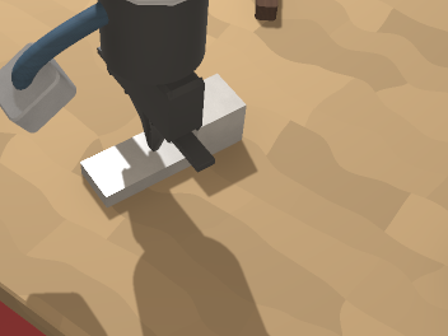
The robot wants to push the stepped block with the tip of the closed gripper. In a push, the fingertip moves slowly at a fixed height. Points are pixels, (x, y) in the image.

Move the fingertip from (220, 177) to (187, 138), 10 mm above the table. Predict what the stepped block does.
It slides, and turns counterclockwise by about 15° (seen from above).
